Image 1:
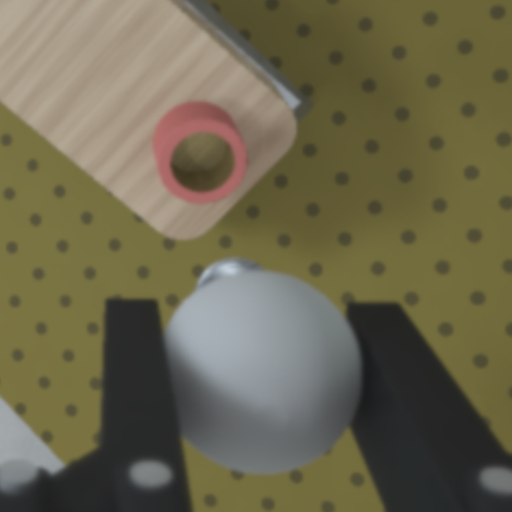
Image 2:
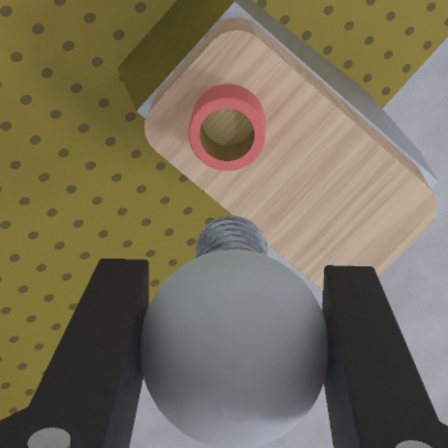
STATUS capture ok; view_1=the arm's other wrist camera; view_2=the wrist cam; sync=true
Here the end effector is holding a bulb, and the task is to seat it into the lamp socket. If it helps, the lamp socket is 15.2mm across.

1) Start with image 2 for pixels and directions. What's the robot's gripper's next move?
Swing the bulb's back end 2° to the left and 4° toward the viewer, pivoting on its leading end. Move the bulb 2.4 mm to the left. Then push it straight in.
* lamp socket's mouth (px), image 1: (202, 162)
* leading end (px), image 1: (234, 292)
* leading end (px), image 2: (231, 245)
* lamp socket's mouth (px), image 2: (227, 134)
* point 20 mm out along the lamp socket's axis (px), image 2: (225, 159)
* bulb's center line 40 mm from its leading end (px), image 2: (235, 380)
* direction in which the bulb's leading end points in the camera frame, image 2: [0.00, -0.32, 0.95]
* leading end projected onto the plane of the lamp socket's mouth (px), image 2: (235, 136)
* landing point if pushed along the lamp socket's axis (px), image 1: (192, 161)
